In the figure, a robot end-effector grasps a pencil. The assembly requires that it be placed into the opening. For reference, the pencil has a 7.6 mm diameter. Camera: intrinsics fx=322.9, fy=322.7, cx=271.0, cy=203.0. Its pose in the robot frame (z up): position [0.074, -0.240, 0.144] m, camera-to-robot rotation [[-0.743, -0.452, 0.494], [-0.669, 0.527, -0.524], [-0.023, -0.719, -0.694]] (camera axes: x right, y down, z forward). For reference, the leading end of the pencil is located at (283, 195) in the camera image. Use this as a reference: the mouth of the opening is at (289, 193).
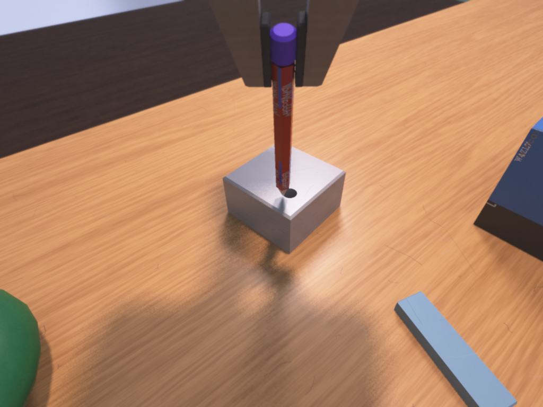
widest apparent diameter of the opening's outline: 15 px
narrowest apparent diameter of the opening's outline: 10 px
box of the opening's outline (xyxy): [282, 188, 297, 198]
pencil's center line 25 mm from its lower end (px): (283, 170)
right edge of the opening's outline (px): (297, 193)
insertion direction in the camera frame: [0.02, 0.72, 0.69]
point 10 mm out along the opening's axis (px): (290, 179)
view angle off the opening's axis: 48°
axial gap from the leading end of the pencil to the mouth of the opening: 1.1 mm
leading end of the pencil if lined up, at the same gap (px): (289, 191)
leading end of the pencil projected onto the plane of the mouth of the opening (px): (283, 196)
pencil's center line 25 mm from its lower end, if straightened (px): (283, 157)
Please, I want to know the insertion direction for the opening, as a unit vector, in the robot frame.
[0.00, 0.00, -1.00]
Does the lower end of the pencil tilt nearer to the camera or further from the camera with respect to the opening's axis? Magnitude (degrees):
20° further
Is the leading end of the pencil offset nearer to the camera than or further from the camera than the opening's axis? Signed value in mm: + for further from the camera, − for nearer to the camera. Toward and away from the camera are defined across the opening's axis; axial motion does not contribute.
-3.0
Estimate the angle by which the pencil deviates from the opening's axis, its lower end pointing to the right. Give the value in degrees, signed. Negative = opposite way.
0
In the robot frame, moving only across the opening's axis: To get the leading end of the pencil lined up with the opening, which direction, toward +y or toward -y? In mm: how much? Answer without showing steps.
4.6 mm -y
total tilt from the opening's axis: 20°
